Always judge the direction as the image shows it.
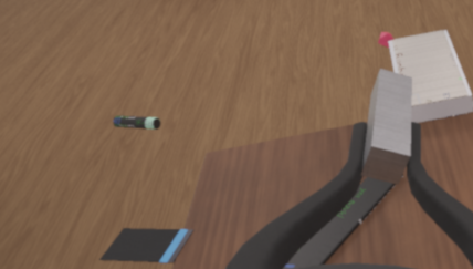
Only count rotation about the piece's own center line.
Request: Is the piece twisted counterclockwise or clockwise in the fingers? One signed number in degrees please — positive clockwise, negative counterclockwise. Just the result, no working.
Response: 19

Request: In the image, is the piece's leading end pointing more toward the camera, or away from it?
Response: away
